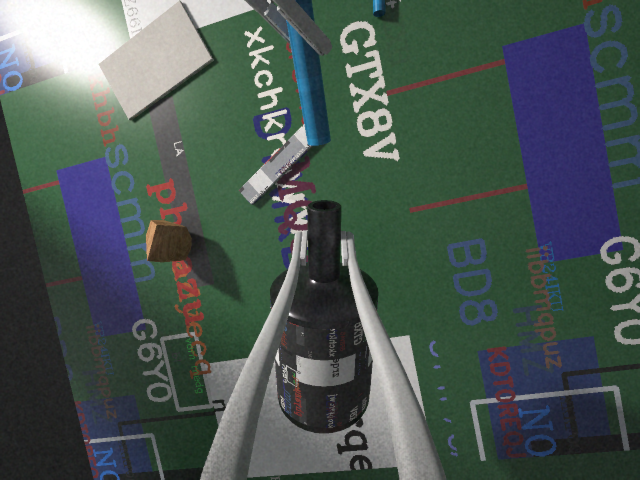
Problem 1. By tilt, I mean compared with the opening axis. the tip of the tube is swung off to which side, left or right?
right
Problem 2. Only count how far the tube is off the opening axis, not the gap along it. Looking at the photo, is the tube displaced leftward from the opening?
Yes
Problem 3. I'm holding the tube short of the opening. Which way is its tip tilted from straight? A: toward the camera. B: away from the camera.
B
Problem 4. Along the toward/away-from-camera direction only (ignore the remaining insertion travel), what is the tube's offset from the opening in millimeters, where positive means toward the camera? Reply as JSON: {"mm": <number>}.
{"mm": -1.8}
